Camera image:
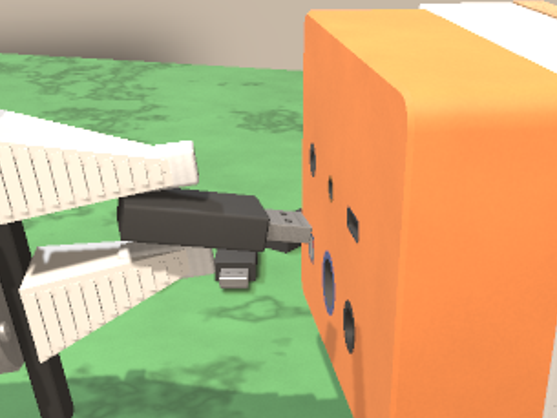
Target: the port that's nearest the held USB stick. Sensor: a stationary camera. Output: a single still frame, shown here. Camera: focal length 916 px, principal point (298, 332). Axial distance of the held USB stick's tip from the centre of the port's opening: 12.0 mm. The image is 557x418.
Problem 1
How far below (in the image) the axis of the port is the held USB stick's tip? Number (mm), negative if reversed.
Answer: 0.2
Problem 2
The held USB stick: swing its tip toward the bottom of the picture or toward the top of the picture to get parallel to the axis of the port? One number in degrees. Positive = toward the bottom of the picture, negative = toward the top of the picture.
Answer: -7.5
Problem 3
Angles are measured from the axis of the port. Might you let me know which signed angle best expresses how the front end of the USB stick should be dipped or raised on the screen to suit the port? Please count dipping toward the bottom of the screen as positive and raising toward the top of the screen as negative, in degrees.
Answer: -7.5°
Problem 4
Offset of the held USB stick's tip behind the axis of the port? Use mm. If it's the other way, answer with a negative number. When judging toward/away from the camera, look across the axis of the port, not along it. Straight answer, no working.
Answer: 2.4
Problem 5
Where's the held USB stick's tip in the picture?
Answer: (305, 227)
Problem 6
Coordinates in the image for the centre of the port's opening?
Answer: (352, 224)
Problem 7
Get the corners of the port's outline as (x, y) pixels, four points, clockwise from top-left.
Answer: (348, 207), (358, 223), (357, 242), (347, 225)
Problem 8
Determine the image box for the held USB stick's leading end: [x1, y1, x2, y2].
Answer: [298, 211, 312, 244]
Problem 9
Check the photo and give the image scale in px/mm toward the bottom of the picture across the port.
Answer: 3.9
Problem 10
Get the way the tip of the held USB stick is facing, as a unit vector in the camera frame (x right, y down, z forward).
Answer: [0.96, 0.05, 0.28]
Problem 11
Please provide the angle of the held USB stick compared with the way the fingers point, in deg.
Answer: 18.8
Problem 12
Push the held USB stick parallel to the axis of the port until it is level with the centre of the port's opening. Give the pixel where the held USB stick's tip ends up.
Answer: (350, 225)
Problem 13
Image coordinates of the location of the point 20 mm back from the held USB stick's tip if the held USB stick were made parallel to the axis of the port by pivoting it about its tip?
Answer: (228, 231)
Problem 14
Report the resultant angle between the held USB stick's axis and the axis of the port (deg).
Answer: 10.5
